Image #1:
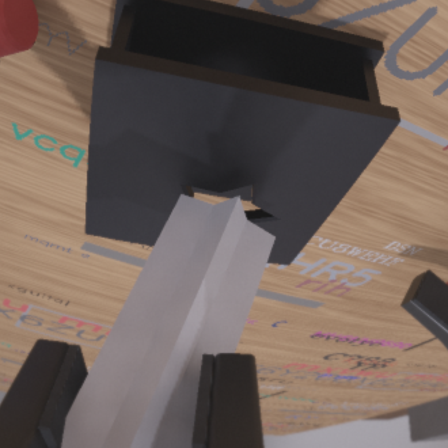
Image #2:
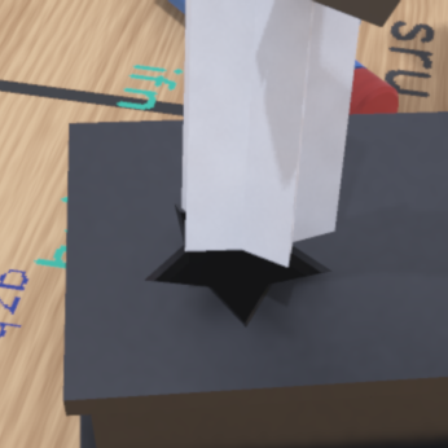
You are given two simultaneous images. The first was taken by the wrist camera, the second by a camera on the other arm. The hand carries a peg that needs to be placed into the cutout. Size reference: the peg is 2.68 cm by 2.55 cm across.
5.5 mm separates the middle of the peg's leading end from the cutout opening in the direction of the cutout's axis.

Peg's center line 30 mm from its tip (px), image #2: [263, 46]

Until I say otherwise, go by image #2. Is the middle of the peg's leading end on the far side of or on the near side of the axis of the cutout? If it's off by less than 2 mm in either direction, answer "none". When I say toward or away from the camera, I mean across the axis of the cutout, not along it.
none

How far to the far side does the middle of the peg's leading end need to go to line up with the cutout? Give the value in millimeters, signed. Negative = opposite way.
-0.3
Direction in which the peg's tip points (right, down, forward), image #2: [-0.07, 0.83, 0.55]
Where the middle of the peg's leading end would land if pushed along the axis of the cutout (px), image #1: [224, 206]
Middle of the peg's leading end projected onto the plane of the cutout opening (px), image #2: [250, 253]
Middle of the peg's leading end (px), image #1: [224, 224]

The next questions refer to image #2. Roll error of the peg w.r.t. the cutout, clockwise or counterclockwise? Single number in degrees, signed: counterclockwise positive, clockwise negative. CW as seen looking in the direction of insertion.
17

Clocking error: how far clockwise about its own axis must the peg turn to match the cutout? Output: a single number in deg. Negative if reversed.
17
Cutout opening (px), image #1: [222, 211]
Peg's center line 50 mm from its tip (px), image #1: [150, 393]
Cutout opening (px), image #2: [236, 253]
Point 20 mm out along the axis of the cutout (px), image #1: [219, 277]
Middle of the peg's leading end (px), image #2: [251, 229]

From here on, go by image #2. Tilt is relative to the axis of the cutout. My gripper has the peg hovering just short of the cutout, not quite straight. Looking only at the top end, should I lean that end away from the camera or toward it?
Toward the camera.

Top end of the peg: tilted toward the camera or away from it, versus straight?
Away
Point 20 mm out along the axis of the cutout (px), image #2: [239, 161]
